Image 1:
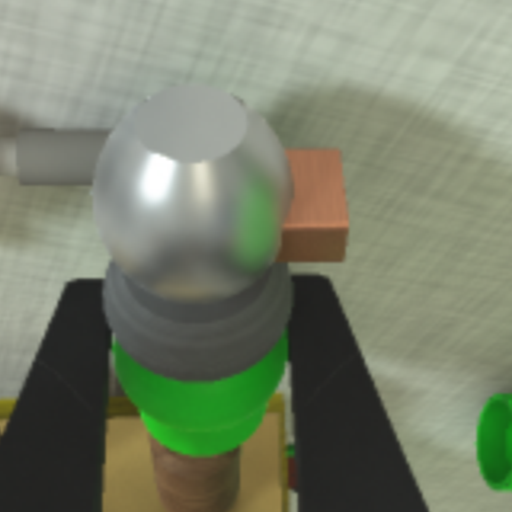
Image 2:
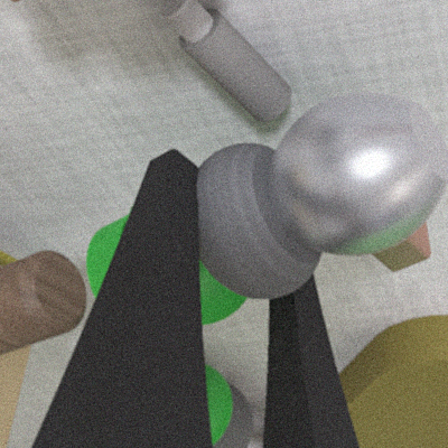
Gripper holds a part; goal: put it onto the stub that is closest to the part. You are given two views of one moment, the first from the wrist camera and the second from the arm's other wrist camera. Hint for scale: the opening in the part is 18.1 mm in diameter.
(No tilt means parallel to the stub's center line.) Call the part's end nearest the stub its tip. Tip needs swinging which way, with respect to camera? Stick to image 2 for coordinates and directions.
Away from the camera.

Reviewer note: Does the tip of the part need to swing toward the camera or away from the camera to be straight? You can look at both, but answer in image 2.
The tip needs to swing 3.1° away from the camera.

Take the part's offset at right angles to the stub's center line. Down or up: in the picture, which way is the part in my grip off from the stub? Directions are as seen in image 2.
down

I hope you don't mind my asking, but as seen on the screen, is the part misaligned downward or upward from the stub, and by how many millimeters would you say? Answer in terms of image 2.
Downward, 2.5 mm

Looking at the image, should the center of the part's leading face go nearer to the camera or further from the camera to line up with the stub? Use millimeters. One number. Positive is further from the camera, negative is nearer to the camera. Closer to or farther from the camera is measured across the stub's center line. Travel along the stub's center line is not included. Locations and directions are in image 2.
-0.2

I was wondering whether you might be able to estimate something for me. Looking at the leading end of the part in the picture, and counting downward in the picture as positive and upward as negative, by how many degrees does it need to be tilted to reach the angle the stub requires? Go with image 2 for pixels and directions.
-3.8°

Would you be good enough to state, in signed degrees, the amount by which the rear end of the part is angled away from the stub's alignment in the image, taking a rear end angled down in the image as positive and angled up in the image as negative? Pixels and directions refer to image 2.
-3.8°
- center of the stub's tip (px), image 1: (195, 429)
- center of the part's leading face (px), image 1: (203, 398)
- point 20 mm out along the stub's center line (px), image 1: (191, 379)
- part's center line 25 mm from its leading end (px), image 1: (199, 311)
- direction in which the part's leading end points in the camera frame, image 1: [-0.03, 0.63, 0.78]
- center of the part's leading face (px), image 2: (128, 278)
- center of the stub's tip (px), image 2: (61, 289)
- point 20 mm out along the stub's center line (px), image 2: (136, 261)
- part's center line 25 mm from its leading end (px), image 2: (234, 230)
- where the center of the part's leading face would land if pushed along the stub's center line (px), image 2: (66, 300)
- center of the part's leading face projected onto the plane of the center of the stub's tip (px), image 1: (205, 438)

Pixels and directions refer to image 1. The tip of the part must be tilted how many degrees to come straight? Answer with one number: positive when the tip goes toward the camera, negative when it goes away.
-4.9°
